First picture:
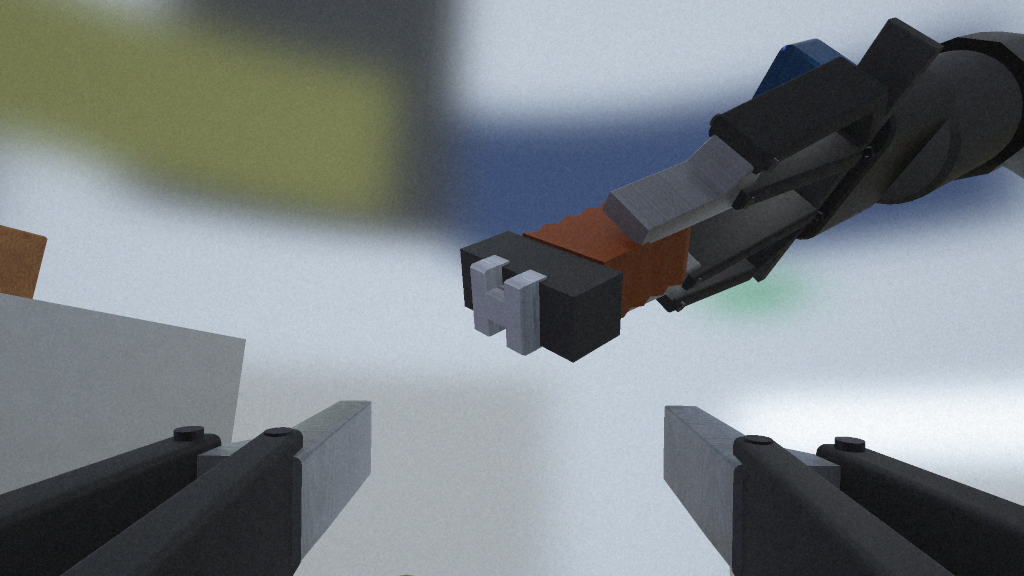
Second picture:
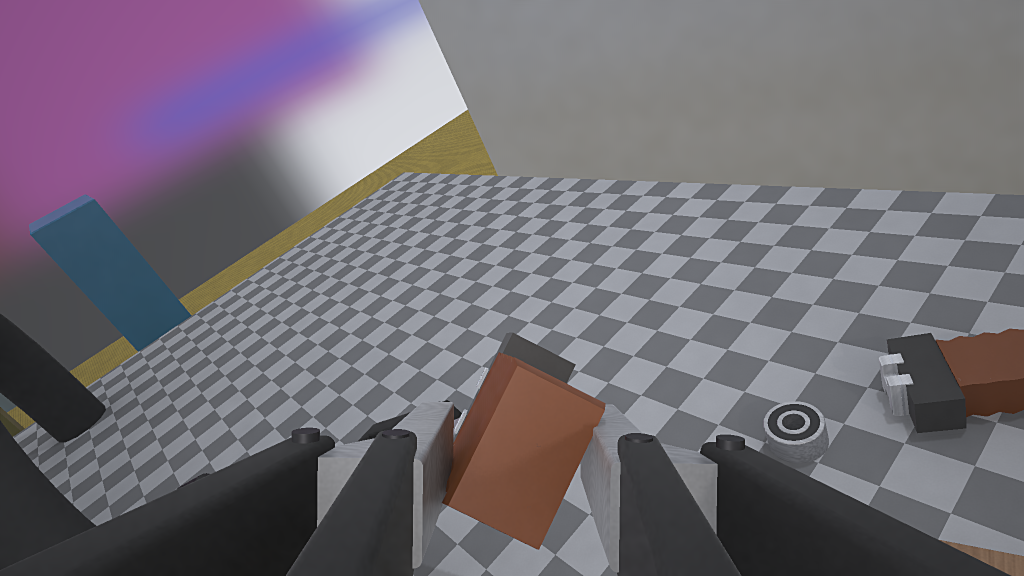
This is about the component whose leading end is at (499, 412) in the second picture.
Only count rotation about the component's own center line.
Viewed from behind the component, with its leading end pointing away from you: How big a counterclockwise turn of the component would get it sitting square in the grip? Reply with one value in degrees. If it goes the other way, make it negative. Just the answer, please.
26
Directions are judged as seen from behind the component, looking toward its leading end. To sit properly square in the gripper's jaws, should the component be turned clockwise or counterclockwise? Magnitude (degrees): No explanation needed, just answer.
Counterclockwise, 26°
